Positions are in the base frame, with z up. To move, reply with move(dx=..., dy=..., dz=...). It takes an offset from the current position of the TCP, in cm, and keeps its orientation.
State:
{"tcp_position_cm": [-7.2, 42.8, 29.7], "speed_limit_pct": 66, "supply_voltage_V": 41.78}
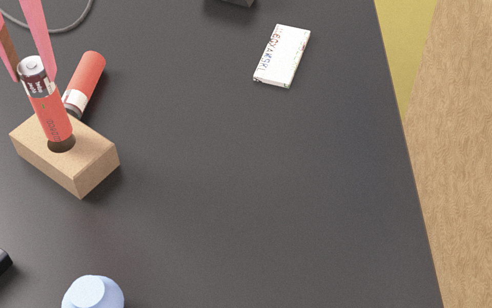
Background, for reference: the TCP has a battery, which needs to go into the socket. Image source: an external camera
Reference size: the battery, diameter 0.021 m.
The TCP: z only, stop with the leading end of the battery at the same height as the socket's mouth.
move(dx=0.0, dy=0.0, dz=-1.0)
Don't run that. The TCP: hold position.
move(dx=0.0, dy=0.0, dz=0.0)
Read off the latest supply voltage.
41.78 V
